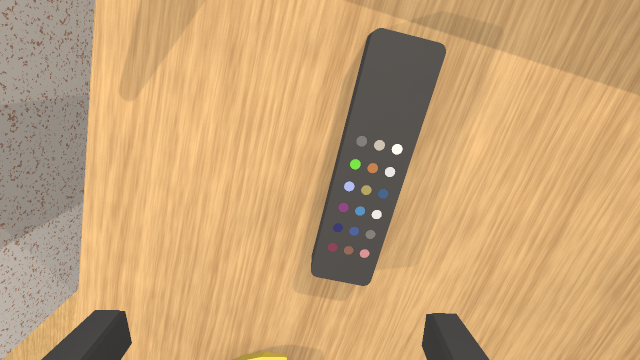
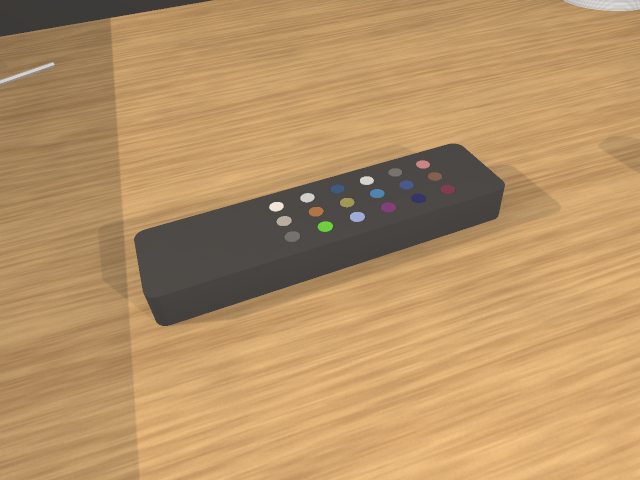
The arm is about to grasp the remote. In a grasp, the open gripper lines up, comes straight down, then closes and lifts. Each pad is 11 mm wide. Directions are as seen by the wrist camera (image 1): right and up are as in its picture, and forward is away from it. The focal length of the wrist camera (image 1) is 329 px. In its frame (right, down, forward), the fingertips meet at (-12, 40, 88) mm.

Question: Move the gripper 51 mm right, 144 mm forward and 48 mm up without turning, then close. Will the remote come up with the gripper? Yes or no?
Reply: Yes

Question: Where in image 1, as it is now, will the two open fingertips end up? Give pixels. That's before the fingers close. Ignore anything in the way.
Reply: (320, 168) and (431, 169)
